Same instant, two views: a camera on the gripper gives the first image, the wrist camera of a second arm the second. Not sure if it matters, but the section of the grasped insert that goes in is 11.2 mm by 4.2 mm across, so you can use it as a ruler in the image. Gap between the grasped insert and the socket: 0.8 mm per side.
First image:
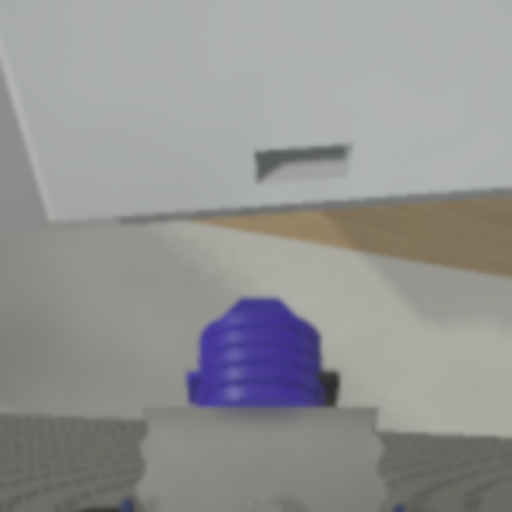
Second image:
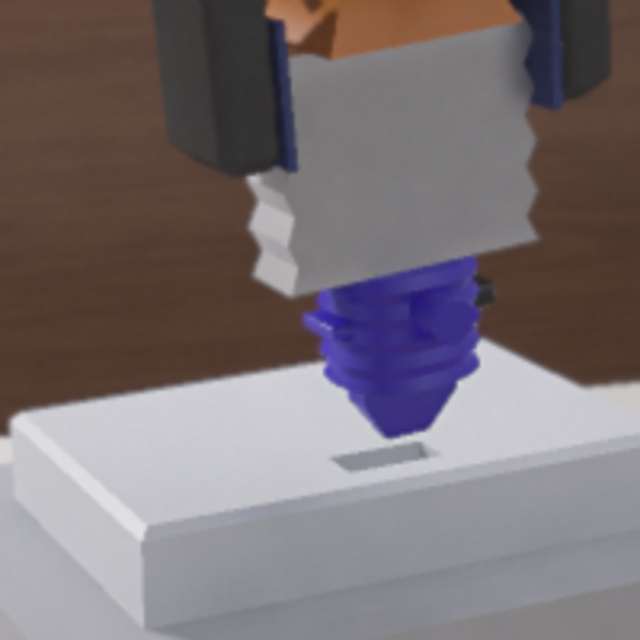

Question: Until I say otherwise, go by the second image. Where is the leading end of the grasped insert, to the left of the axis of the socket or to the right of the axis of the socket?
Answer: right
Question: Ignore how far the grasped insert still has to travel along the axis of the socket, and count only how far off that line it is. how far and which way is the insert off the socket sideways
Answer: 2.1 mm right
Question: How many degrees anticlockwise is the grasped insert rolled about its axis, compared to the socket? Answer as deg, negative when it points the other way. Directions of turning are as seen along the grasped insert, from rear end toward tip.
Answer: -1.0
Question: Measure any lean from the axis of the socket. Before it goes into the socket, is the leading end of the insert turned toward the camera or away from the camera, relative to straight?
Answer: away
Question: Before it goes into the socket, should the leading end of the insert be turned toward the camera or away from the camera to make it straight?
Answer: toward
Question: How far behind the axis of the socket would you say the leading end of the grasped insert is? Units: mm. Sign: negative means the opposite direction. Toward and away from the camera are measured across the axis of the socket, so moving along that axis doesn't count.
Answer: -17.6
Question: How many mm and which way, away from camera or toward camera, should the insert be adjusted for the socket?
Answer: 17.6 mm away from the camera.
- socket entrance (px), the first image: x=303, y=164
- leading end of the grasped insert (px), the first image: x=259, y=301
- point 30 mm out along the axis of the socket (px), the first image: x=334, y=346
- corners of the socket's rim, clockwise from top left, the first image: x=254, y=151, x=353, y=143, x=350, y=177, x=255, y=184
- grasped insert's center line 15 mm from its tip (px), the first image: x=260, y=391
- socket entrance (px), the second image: x=385, y=456
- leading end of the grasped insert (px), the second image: x=404, y=432
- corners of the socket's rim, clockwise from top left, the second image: x=327, y=457, x=419, y=440, x=444, y=455, x=349, y=473
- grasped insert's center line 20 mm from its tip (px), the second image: x=395, y=261
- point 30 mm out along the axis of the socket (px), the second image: x=389, y=215
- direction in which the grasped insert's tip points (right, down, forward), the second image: [0.13, 0.91, 0.40]
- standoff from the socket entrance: 9.6 mm
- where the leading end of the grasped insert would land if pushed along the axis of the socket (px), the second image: x=402, y=512
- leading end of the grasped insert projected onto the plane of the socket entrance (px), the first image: x=254, y=251
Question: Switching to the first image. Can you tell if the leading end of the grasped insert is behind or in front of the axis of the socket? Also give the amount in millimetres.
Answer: behind, 15.6 mm
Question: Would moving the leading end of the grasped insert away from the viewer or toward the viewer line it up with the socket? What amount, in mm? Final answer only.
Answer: toward, 15.6 mm
